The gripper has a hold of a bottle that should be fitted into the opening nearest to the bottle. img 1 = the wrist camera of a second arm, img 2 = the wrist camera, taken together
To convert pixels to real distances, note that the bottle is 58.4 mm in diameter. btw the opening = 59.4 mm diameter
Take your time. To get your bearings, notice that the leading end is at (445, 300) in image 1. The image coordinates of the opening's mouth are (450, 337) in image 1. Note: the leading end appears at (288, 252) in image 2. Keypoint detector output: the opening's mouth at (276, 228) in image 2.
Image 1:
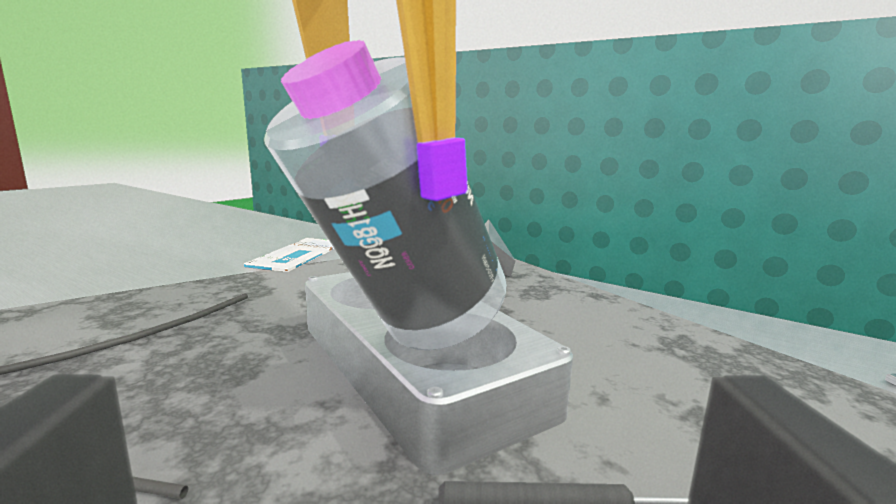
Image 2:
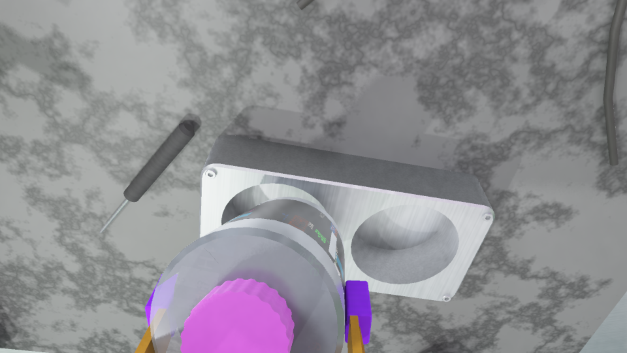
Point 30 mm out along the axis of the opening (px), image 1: (452, 274)
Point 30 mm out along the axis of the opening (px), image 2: (269, 268)
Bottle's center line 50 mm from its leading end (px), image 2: (273, 278)
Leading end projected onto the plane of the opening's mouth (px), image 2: (290, 233)
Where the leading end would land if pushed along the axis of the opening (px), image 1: (445, 329)

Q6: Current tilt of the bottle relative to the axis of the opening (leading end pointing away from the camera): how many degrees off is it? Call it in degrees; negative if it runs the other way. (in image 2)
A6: 30.9

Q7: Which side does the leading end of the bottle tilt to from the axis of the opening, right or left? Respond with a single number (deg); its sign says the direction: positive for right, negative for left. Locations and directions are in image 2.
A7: 6.6

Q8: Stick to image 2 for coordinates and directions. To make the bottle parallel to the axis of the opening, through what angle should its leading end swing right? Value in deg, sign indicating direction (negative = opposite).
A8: -6.6

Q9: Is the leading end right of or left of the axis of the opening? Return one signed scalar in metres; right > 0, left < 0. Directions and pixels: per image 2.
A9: 0.0082

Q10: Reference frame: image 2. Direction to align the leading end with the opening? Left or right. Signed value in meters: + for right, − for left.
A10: -0.0082

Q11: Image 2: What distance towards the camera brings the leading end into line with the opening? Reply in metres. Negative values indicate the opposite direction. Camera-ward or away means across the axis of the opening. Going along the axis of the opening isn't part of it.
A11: 0.0027

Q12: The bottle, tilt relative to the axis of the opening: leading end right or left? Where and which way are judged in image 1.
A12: Right
